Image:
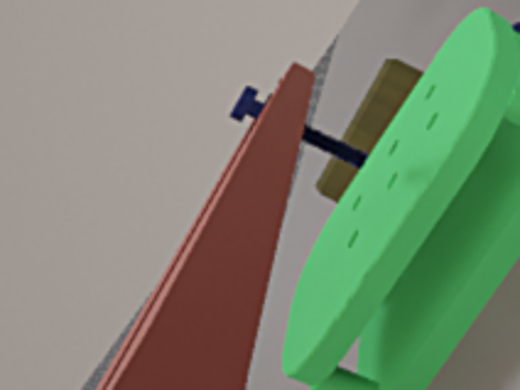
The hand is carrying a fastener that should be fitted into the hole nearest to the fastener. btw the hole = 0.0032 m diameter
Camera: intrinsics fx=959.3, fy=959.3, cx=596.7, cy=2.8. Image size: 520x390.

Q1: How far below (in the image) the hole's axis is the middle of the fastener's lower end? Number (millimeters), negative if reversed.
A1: -0.6

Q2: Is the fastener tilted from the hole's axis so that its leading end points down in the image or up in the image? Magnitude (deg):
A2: 0.8° up

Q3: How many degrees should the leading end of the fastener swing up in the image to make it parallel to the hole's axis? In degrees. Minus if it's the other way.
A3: -0.8

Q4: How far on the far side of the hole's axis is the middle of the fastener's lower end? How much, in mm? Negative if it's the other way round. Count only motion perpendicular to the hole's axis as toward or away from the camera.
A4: 0.6

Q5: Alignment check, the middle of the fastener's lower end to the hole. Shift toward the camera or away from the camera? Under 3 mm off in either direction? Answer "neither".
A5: neither

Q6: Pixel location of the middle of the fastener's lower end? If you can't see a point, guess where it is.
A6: (364, 162)

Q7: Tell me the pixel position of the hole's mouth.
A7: (392, 180)

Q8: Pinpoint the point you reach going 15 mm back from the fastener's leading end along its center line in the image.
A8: (280, 121)

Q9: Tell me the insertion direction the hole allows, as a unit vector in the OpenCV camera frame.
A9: [0.81, 0.50, 0.32]

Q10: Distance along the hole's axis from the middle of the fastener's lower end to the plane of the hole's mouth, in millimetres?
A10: 5.4 mm

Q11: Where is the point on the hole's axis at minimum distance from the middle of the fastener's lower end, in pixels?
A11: (363, 165)

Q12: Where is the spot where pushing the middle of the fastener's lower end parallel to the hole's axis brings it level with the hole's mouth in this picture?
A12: (393, 176)
